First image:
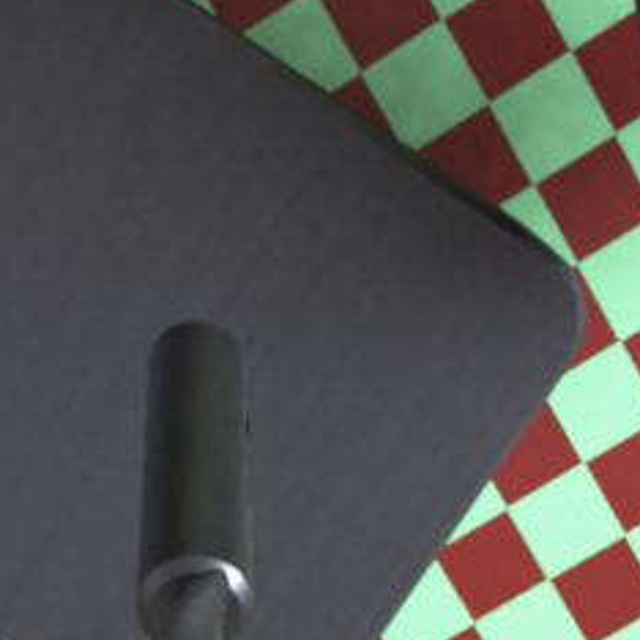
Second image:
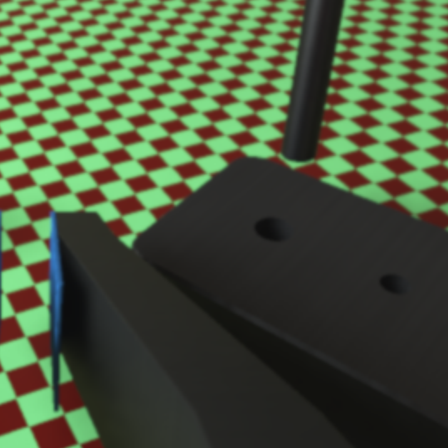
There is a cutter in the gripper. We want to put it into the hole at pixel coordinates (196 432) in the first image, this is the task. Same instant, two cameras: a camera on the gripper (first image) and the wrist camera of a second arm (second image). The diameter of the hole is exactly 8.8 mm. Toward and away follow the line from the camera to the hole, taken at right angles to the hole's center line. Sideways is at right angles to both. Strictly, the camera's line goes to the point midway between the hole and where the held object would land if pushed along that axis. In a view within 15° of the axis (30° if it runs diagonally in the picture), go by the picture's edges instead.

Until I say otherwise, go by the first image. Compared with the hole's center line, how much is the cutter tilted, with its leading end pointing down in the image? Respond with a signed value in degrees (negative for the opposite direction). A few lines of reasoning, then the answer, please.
Leading end at x=196, y=361
30 mm back along its center line: x=194, y=579
If it were straight, that would be at x=196, y=460
The difference has a component of 122.7 px down in the image
At about 17.05 px/mm, that's 122.7 / 17.05 = 7.2 mm
Its rear end leans asin(7.2 / 30) = 14° that way, so its leading end points up in the image
Final answer: -14

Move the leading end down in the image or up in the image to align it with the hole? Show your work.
Leading end at x=196, y=361, hole at x=196, y=432
Gap along the axis ≈ 26.6 mm
Pushed straight in, it lands at x=195, y=301
Its miss has a component of 130.6 px up in the image
Scale that way ≈ 12.14 px/mm
Offset = 130.6 / 12.14 = 10.8 mm
Final answer: down

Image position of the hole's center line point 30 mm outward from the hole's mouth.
x=196, y=524

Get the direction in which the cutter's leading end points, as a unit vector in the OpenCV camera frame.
[0.00, -0.58, 0.82]

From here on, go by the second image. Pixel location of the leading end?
x=297, y=158

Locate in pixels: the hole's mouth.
x=273, y=229

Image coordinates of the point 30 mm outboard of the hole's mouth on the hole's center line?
x=297, y=114

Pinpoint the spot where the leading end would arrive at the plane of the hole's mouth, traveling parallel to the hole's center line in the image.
x=275, y=259

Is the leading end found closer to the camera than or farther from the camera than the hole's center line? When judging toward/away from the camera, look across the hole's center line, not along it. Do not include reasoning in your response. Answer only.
closer

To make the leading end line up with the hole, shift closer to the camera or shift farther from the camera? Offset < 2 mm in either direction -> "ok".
farther
